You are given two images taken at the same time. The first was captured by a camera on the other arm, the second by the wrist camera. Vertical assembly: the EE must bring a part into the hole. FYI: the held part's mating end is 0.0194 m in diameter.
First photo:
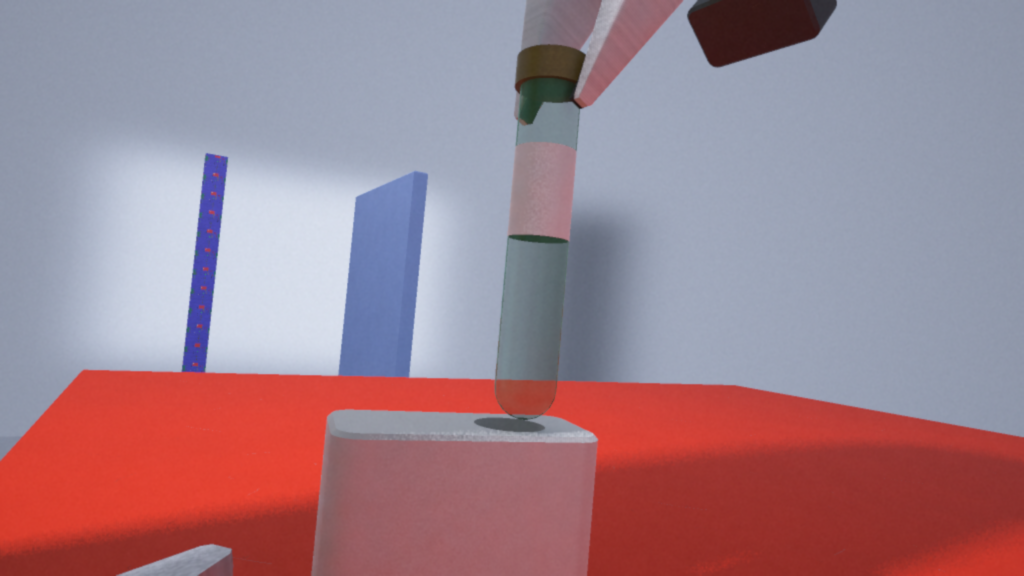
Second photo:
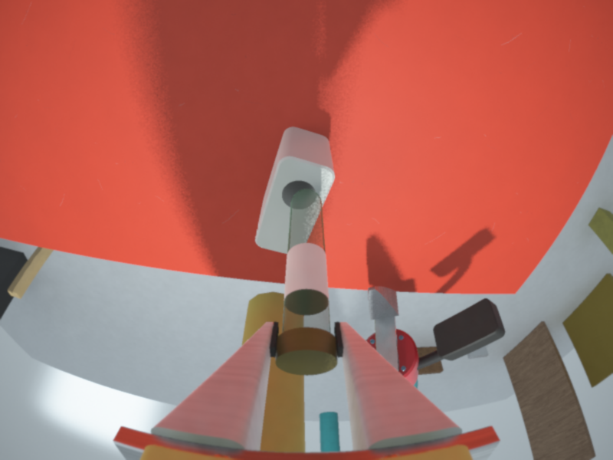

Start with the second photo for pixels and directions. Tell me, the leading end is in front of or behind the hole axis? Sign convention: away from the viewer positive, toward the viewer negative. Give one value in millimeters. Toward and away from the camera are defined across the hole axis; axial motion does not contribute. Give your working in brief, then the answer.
The second photo: leading end at [306, 196], hole at [298, 195]
The first photo: leading end at [522, 418], hole at [509, 424]
Let g be the gap along the axis, d the offset away from the second photo's camera, and s the offset to the right in the second photo
s ≈ 4.9 mm
In the second photo it looks 0.3 mm out along the axis: 0.54 g + 0.84 d - 0.02 s = 0.3
In the first photo it looks 2.1 mm out along the axis: 0.98 g - 0.11 d - 0.14 s = 2.1
Solving: g = 2.7 mm, d = -1.3 mm
So: -1.3
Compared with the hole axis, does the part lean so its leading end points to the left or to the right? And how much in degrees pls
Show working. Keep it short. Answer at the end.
Leading end at [306, 196]
50 mm back along its center line: [306, 249]
If it were straight, that would be at [306, 249]
The difference has a component of 0.0 px to the left
At about 1.94 px/mm, that's 0.0 / 1.94 = 0.0 mm
Its back end leans asin(0.0 / 50) = 0° that way
So: 0 degrees
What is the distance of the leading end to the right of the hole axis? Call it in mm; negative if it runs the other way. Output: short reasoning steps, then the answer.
Leading end at [306, 196], hole at [298, 195]
Gap along the axis ≈ 2.7 mm
Pushed straight in, it lands at [306, 193]
Its miss has a component of 7.5 px to the right
Scale that way ≈ 1.52 px/mm
Offset = 7.5 / 1.52 = 4.9 mm
So: 4.9
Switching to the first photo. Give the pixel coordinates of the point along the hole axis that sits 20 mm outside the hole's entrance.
[515, 361]
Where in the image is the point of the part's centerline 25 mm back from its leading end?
[529, 338]
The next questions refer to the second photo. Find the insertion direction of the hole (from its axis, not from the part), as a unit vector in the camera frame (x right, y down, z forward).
[0.00, -0.63, 0.77]
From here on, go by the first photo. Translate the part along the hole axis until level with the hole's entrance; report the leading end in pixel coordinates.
[522, 427]
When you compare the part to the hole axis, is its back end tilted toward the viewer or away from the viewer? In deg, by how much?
0 degrees
